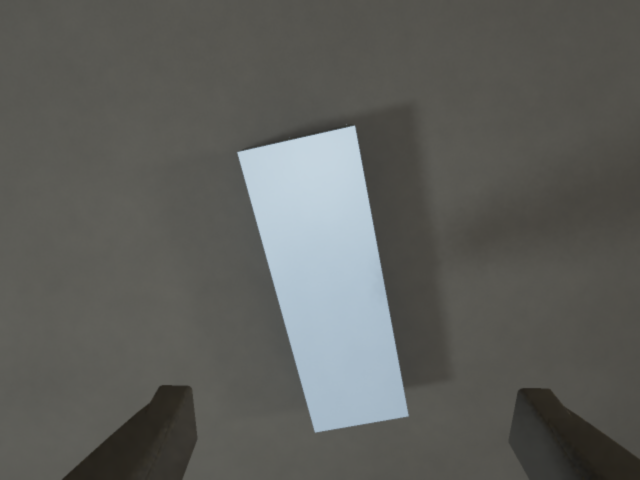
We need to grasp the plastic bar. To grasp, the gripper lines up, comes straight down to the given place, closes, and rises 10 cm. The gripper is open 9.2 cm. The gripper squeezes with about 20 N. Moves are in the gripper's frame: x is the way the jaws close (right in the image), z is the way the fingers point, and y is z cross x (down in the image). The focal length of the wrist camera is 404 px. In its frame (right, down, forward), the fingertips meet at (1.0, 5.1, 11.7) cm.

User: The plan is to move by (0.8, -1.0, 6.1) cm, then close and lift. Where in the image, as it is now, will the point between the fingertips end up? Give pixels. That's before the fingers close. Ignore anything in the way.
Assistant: (362, 293)

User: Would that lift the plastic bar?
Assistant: Yes

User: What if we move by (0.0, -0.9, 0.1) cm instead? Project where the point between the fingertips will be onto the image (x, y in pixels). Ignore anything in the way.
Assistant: (354, 386)

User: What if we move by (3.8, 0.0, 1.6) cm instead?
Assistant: (465, 380)
